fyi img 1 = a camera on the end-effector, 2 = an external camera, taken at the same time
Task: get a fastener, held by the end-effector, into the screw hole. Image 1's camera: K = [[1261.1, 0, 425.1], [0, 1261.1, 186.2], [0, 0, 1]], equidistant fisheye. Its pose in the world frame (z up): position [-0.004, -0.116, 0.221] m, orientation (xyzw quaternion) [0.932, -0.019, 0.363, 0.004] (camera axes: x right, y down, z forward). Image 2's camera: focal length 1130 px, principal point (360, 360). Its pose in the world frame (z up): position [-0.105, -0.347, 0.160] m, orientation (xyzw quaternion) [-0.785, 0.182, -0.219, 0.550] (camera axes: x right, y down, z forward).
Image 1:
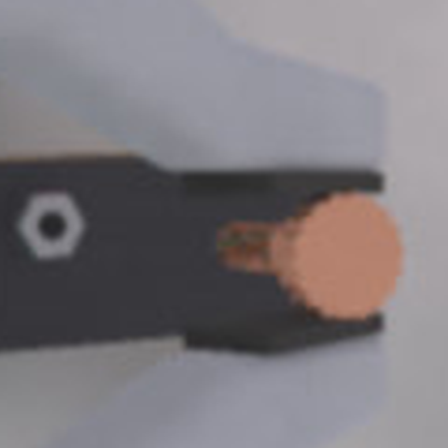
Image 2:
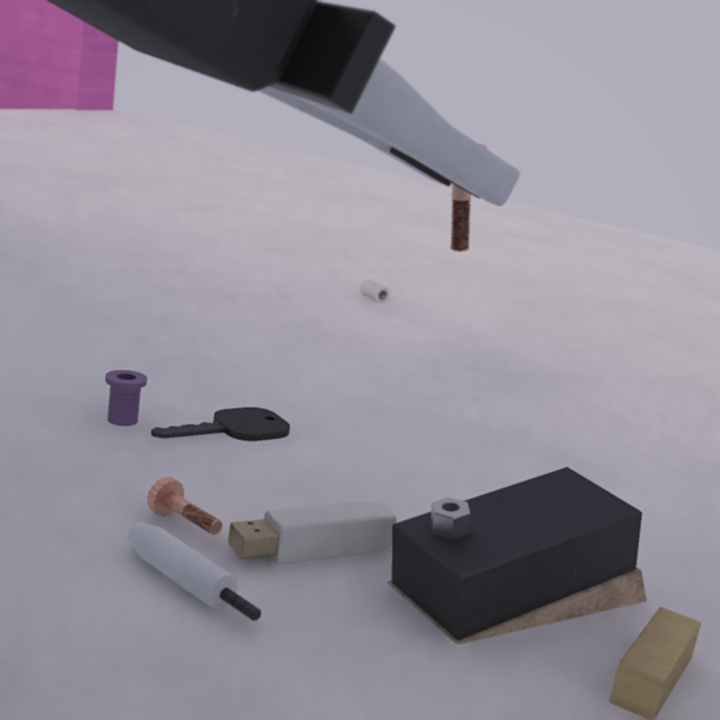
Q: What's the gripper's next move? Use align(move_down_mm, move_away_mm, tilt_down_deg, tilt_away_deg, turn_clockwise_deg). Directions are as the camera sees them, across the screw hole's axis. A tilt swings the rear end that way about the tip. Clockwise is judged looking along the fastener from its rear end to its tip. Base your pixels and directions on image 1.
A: align(0.0, 0.0, 0, 0, 0)
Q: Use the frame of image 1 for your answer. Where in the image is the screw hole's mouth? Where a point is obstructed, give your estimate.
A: (52, 225)
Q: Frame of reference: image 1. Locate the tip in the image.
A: (236, 245)
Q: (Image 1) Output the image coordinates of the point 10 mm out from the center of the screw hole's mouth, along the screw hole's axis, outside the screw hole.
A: (69, 227)
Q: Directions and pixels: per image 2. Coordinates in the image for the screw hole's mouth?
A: (450, 507)
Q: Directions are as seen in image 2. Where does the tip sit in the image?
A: (459, 249)
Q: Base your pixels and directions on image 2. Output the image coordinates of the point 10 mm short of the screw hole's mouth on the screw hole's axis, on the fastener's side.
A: (451, 475)
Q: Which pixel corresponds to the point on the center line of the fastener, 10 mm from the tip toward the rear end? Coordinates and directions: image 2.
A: (460, 211)
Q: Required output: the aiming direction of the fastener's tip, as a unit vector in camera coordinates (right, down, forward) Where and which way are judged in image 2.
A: [0.01, 0.92, 0.39]
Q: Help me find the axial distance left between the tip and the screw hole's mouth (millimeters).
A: 75.6 mm
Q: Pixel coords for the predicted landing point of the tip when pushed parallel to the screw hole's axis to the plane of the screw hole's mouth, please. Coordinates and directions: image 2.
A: (450, 507)
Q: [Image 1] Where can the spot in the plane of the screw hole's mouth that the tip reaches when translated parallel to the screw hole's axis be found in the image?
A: (52, 225)
